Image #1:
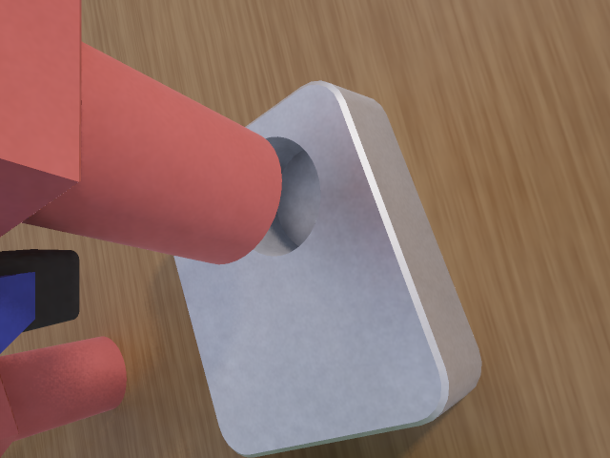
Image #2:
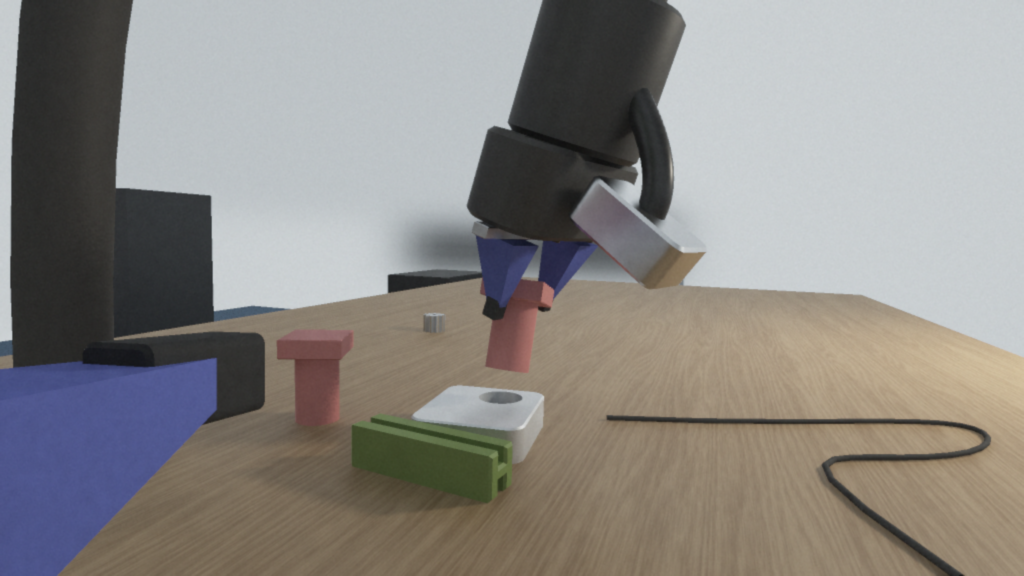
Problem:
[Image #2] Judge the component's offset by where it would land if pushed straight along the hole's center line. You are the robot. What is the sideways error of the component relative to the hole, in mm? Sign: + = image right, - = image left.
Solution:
+3.0 mm

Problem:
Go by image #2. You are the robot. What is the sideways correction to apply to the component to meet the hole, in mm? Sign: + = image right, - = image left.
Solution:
-3.0 mm

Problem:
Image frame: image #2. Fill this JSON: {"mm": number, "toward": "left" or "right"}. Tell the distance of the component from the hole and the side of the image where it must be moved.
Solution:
{"mm": 3.0, "toward": "left"}

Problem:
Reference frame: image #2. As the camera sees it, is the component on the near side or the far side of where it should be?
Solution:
the near side

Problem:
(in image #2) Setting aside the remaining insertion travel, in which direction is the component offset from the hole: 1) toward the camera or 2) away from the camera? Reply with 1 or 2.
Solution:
1

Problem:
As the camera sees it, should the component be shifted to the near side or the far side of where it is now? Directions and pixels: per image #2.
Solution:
the far side

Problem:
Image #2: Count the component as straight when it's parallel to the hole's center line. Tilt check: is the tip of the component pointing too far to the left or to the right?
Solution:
left

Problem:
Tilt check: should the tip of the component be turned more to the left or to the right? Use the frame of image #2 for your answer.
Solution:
right

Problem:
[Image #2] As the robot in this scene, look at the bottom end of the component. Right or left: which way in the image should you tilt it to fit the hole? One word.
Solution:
right

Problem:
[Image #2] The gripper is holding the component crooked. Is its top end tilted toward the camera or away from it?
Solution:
away
